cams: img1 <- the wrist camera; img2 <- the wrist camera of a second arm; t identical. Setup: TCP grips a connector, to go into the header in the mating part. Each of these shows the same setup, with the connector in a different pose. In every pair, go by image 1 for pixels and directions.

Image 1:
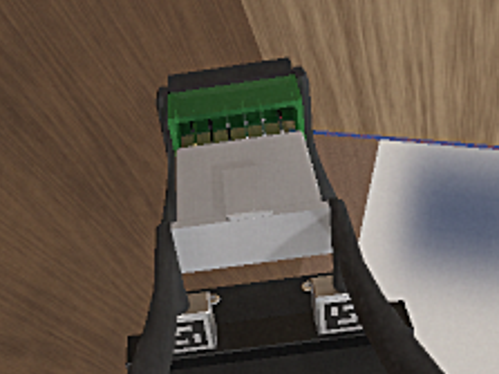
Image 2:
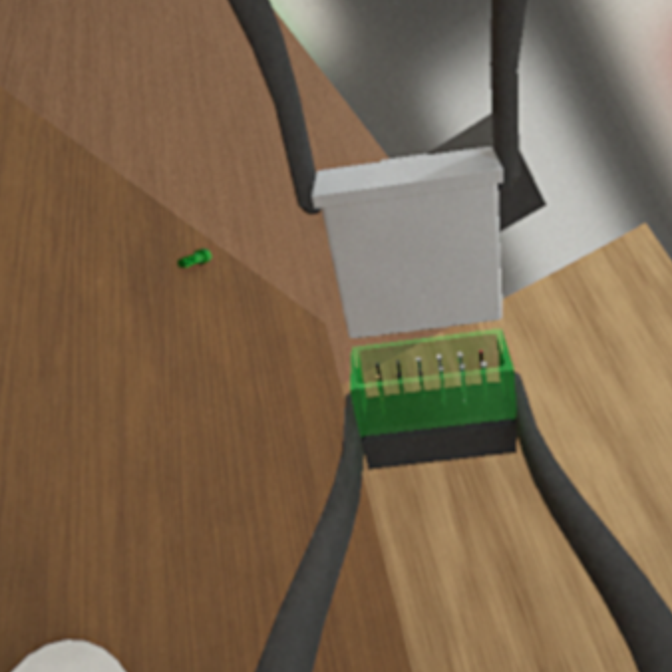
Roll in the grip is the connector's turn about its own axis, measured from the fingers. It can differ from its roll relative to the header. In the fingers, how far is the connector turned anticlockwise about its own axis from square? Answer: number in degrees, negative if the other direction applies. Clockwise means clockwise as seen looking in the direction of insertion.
0.0

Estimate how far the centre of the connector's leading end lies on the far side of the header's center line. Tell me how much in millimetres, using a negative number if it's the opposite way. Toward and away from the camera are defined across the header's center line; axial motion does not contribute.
0.0

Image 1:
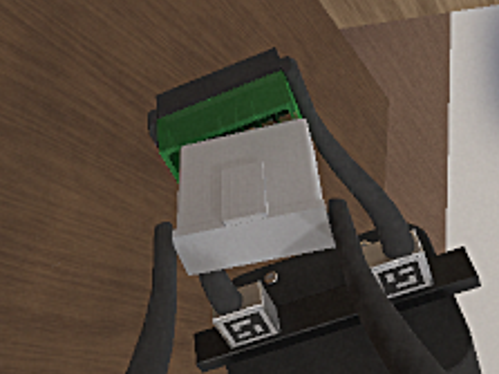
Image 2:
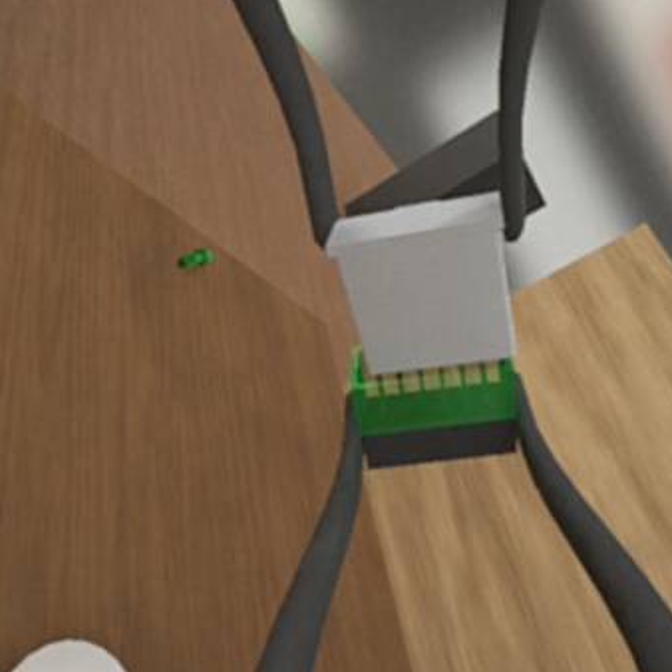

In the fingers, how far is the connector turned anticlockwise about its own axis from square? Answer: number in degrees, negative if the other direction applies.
+8.7

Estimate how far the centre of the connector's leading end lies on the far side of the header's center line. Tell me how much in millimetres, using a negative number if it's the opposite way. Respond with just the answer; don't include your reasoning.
-0.4
